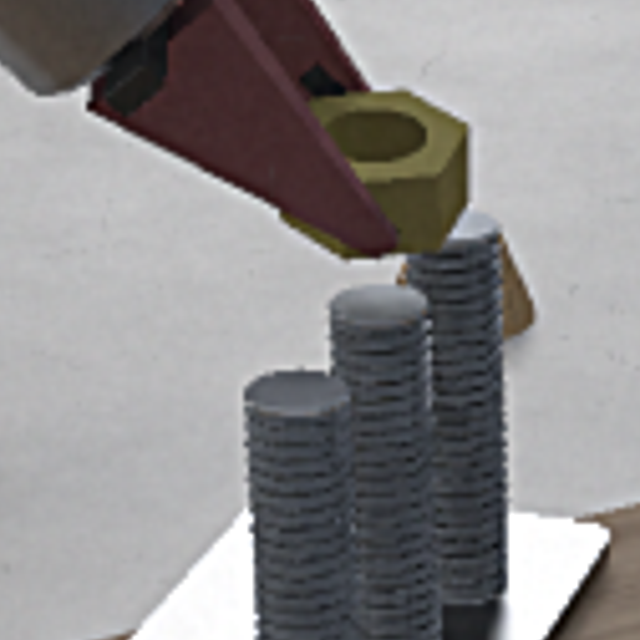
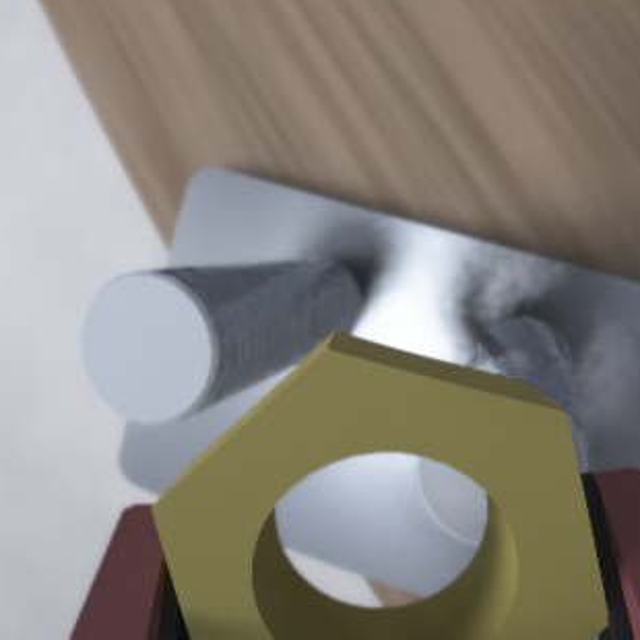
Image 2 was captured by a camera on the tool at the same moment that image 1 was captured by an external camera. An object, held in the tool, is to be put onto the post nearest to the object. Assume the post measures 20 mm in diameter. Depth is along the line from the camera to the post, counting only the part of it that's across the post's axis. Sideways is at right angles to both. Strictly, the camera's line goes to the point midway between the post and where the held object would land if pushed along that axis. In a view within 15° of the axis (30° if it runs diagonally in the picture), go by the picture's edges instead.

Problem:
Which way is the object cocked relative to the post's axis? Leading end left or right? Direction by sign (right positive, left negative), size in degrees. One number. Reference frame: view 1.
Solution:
-1
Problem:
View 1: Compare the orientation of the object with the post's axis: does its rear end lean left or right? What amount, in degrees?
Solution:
1° right
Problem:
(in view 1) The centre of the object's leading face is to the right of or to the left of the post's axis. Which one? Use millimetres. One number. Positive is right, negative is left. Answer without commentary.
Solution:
0
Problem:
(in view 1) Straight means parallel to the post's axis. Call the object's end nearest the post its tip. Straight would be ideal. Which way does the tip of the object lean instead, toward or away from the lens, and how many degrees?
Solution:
Away from the lens, 12°
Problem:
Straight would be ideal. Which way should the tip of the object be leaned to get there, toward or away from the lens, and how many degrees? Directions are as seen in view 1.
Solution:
Toward the lens, 12°
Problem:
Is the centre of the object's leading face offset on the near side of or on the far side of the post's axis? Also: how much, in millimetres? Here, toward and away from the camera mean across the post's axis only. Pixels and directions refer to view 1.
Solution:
10 mm to the far side
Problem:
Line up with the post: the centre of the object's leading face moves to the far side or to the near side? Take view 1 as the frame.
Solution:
near side
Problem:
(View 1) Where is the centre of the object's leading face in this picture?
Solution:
(376, 211)
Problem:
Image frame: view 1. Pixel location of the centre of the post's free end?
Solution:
(378, 301)
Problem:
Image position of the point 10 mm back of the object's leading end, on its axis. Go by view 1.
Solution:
(375, 167)
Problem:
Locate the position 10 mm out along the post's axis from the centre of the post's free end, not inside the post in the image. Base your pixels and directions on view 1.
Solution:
(376, 251)
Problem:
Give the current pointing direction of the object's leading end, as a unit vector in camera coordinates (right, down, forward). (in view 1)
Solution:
[0.06, 0.91, 0.42]
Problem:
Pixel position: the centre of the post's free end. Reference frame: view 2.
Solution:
(500, 471)
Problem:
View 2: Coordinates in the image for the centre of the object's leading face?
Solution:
(381, 513)
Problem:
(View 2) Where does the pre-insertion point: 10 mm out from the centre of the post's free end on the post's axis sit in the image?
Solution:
(494, 499)
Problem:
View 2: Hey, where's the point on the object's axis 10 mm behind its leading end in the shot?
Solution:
(383, 548)
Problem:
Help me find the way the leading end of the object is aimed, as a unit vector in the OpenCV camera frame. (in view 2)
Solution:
[0.05, 0.16, 0.99]
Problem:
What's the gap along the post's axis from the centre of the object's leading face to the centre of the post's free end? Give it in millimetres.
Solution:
14 mm
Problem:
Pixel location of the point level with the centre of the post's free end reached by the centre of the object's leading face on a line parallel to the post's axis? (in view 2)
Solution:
(407, 473)
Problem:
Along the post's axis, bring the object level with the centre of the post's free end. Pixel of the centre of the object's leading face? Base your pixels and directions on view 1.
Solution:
(378, 281)
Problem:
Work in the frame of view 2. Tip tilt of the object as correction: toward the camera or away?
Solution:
As correction, the tip should be tilted 6° toward the camera.
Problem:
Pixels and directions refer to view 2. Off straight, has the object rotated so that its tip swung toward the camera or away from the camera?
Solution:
Away from the camera
